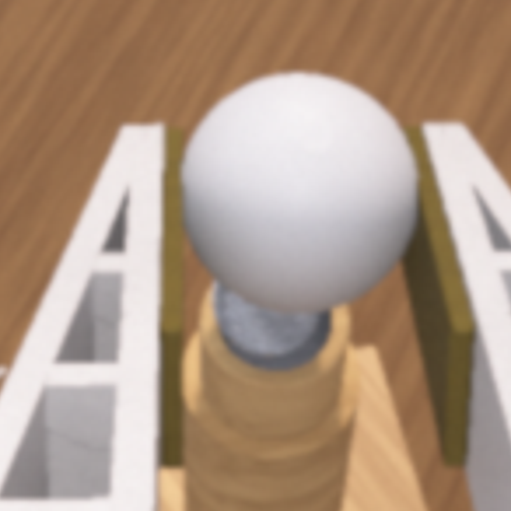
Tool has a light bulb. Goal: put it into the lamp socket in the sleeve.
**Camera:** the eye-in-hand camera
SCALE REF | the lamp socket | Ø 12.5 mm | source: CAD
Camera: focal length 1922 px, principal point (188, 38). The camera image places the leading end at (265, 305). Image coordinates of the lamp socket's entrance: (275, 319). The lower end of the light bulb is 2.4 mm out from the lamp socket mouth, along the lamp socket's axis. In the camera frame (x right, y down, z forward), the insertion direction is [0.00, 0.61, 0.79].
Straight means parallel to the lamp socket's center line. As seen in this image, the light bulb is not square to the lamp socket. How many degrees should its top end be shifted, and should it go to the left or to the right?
6 degrees, to the left
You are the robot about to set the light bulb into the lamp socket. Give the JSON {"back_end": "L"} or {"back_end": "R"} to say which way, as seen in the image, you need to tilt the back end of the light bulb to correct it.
{"back_end": "L"}
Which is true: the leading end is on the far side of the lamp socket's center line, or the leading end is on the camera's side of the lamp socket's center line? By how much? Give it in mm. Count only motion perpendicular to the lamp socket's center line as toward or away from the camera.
0.3 mm to the far side
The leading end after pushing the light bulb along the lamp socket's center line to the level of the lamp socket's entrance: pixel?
(264, 316)
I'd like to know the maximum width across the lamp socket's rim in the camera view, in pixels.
116
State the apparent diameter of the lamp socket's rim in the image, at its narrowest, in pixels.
102
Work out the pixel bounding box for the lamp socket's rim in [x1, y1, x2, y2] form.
[217, 269, 332, 371]
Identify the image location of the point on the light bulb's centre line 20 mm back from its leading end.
(290, 221)
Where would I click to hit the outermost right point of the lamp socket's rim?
(333, 323)
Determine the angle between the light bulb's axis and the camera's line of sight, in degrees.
25
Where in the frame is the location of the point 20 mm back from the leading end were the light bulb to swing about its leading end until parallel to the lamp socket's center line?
(271, 204)
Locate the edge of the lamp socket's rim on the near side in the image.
(271, 371)
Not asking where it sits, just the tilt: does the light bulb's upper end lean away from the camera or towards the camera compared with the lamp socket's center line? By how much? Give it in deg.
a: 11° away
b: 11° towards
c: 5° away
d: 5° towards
d
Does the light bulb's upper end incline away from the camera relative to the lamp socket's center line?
no
